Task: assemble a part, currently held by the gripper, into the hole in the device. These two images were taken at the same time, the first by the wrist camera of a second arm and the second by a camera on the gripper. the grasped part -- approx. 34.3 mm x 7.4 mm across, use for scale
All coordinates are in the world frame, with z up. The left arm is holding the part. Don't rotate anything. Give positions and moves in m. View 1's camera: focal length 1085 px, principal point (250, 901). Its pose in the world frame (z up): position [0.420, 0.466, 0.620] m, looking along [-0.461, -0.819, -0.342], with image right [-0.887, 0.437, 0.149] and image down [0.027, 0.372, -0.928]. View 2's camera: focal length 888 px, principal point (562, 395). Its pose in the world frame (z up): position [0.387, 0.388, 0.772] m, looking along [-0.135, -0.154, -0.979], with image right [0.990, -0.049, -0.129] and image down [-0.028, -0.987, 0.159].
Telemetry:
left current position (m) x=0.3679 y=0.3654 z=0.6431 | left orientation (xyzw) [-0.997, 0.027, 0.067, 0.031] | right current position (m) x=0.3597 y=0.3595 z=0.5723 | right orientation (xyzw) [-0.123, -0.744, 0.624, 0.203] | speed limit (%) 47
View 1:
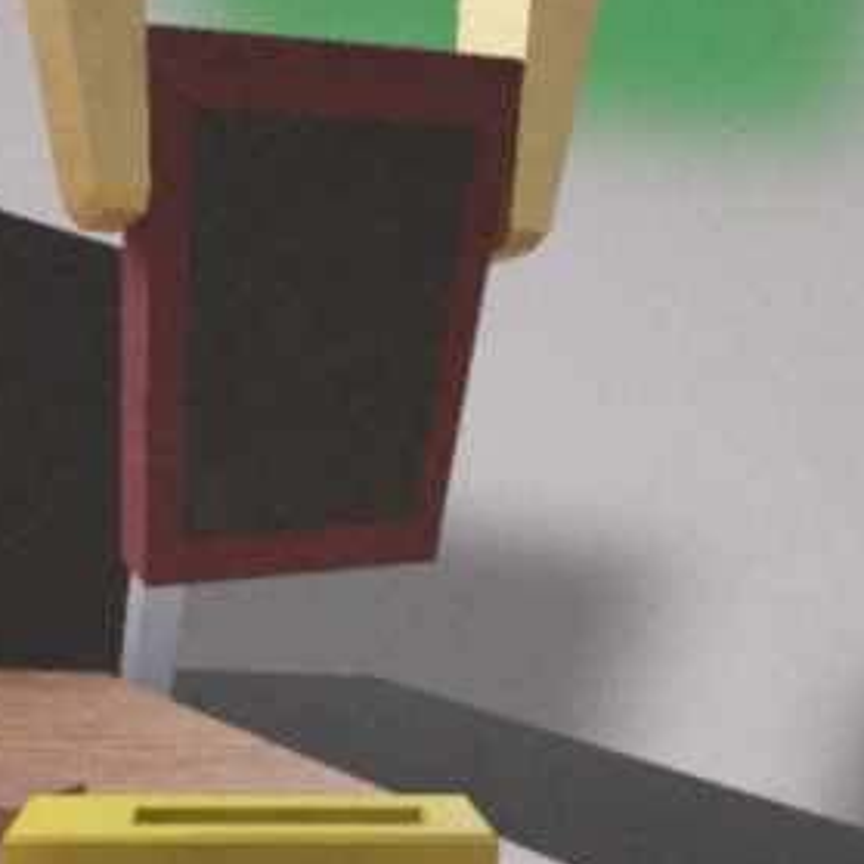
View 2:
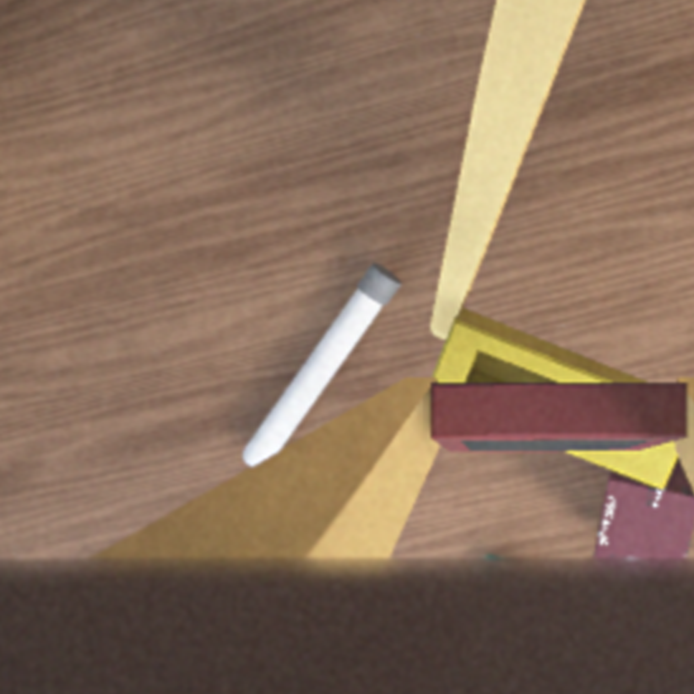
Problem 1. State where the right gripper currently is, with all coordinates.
x=0.3597 y=0.3595 z=0.5723

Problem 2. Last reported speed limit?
47%

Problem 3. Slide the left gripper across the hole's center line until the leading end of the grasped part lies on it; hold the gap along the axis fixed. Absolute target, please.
x=0.3678 y=0.3654 z=0.6431
